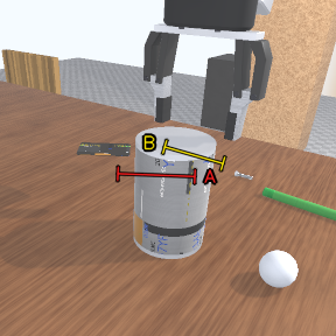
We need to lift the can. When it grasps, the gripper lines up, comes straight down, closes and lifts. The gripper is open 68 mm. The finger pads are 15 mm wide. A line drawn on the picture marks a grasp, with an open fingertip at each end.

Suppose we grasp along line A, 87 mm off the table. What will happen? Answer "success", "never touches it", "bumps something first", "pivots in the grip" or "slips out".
bumps something first
